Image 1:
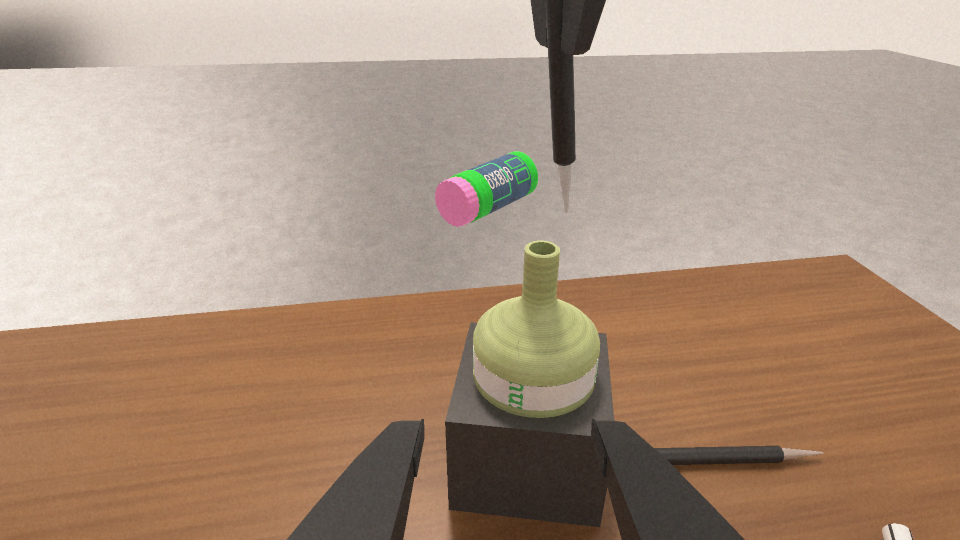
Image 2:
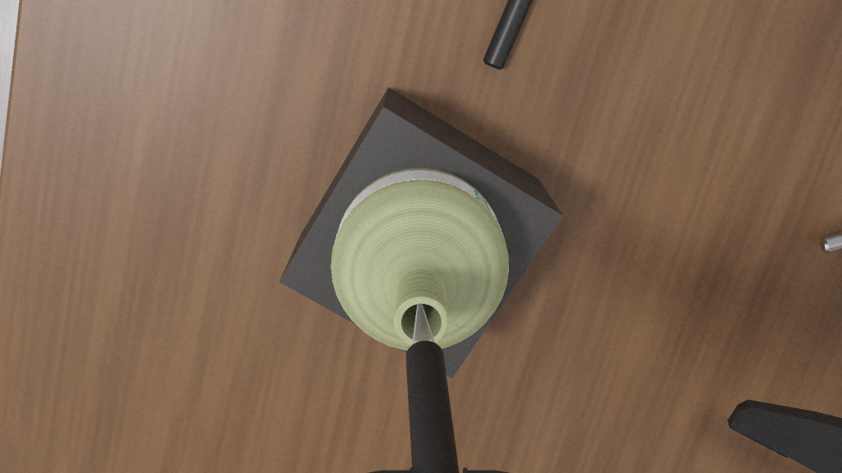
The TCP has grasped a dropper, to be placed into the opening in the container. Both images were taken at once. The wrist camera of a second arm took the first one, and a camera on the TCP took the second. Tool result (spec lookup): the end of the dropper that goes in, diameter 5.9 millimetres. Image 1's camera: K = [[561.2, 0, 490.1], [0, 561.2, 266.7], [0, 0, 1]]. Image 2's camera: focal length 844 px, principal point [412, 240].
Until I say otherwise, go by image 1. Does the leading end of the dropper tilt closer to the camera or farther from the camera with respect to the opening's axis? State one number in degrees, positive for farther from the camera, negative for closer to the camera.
7
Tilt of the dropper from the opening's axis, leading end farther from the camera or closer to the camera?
Farther
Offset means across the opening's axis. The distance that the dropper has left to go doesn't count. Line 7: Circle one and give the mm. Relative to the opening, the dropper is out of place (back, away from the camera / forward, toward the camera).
Back, away from the camera, 6 mm
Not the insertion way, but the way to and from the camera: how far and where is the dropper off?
6 mm too far from the camera
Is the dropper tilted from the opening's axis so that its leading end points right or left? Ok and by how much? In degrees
Right, 6°
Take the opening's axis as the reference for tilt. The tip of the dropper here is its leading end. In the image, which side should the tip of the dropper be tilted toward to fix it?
Left
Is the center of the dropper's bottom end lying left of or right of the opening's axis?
Right
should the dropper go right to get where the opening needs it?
no
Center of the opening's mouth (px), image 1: [542, 248]
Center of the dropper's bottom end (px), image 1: [566, 212]
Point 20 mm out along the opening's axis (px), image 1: [545, 201]
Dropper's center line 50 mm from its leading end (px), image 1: [561, 82]
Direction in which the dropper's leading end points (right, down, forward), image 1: [0.11, 0.80, 0.59]
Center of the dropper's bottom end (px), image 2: [419, 304]
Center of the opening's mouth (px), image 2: [421, 322]
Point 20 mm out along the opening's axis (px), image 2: [422, 355]
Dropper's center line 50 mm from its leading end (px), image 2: [432, 440]
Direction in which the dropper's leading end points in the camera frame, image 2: [-0.04, -0.43, 0.90]
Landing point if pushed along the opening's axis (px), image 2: [419, 285]
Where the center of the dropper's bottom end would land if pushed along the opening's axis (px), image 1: [563, 242]
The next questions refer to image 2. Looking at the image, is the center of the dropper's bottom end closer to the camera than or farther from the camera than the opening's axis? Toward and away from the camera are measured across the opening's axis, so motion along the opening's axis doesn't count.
Closer
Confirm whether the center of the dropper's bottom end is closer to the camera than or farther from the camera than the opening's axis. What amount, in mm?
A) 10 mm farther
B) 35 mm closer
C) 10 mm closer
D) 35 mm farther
C
